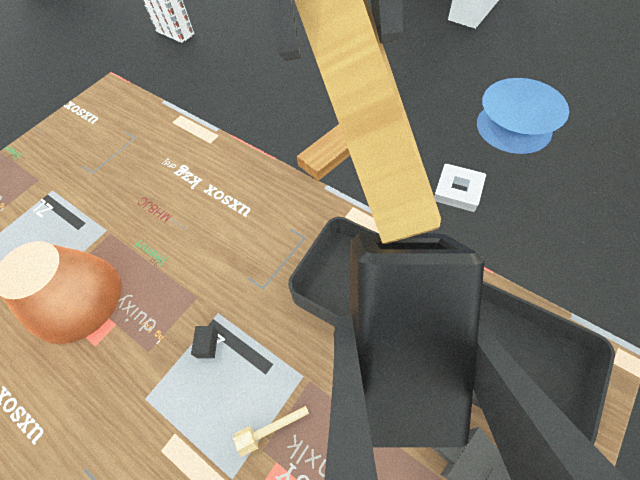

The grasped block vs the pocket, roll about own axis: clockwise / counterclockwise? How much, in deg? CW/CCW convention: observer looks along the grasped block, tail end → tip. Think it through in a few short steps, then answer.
Across its tip, its midline runs from (388, 239) to (438, 224)
Matched to the pocket, that would run from (388, 241) to (437, 223)
So it's rolled about 20° clockwise
=> clockwise, 20°
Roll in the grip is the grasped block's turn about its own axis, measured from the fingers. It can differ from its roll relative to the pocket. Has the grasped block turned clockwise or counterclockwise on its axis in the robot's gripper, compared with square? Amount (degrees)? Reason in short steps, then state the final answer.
Across its tip, its midline runs from (388, 239) to (438, 224)
Square in the fingers, that would run from (388, 241) to (437, 223)
So it's rolled about 19° clockwise
=> clockwise, 19°
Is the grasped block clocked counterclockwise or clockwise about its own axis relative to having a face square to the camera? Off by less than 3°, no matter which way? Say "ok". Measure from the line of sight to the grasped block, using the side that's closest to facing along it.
clockwise
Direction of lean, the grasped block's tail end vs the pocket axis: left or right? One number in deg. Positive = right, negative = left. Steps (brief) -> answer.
Tip at (412, 232)
50 mm back along its center line: (349, 51)
If it were straight, that would be at (422, 33)
The difference has a component of 72.1 px left
At about 4.03 px/mm, that's 72.1 / 4.03 = 17.9 mm
Its tail end leans asin(17.9 / 50) = 21° that way, so its tip points right
=> -21
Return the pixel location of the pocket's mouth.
(412, 243)
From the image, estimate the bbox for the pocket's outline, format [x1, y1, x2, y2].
[376, 238, 452, 248]
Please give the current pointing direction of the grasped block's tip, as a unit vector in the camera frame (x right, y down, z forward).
[0.36, 0.92, 0.14]
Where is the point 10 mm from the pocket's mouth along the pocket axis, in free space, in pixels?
(414, 207)
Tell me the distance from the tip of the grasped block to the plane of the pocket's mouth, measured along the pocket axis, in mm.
3.0 mm
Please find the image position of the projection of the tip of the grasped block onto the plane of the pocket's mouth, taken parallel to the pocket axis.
(412, 243)
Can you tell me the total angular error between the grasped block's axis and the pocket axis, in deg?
21°
